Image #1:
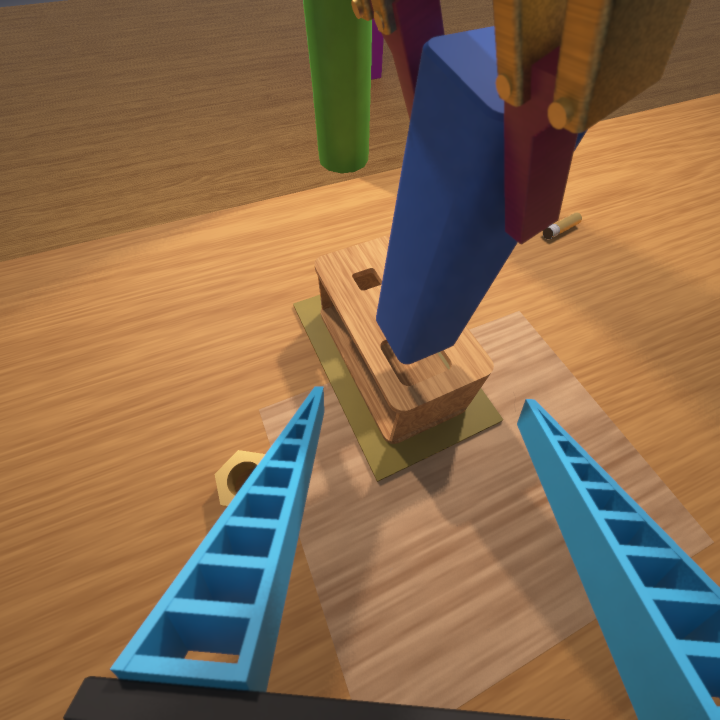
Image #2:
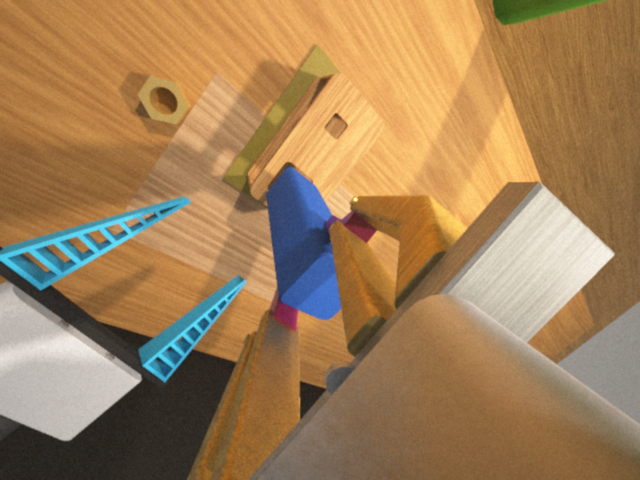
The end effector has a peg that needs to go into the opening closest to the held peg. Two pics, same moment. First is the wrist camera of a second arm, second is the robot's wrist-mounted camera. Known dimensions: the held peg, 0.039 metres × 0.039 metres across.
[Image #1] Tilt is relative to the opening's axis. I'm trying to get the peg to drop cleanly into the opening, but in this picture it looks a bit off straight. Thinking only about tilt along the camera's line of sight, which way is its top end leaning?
Toward the camera
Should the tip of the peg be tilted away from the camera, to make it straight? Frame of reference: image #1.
No
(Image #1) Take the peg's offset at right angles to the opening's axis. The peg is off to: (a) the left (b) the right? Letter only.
a
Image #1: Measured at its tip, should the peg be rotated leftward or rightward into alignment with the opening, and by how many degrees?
Rightward, 4°
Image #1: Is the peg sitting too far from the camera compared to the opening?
No
